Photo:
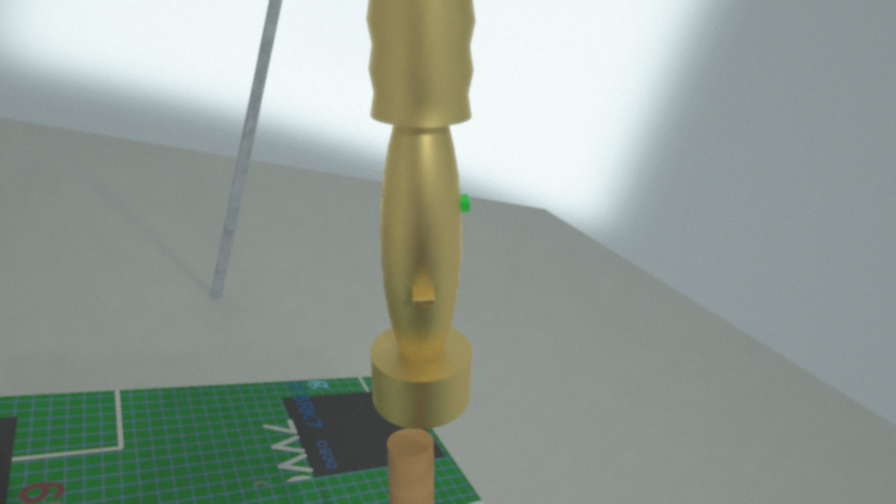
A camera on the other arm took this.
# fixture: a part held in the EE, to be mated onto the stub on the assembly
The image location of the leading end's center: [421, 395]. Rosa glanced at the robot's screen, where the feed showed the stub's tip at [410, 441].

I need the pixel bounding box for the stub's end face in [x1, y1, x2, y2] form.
[387, 428, 433, 456]
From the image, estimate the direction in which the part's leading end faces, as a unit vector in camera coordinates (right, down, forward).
[-0.02, 0.90, 0.44]
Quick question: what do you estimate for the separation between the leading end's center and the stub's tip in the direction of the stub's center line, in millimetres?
7 mm
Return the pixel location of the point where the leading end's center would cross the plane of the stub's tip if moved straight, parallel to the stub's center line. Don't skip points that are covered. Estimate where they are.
[422, 437]
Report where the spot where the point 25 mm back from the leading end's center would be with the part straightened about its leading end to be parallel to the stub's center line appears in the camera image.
[418, 227]
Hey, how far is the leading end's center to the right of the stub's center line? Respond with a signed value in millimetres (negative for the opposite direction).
2
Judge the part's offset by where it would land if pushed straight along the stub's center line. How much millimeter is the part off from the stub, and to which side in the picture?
2 mm to the right
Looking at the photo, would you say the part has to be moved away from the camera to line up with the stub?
No
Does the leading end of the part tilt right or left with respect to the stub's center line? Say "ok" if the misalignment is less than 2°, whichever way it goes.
ok
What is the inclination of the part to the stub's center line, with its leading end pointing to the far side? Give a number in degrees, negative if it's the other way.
9
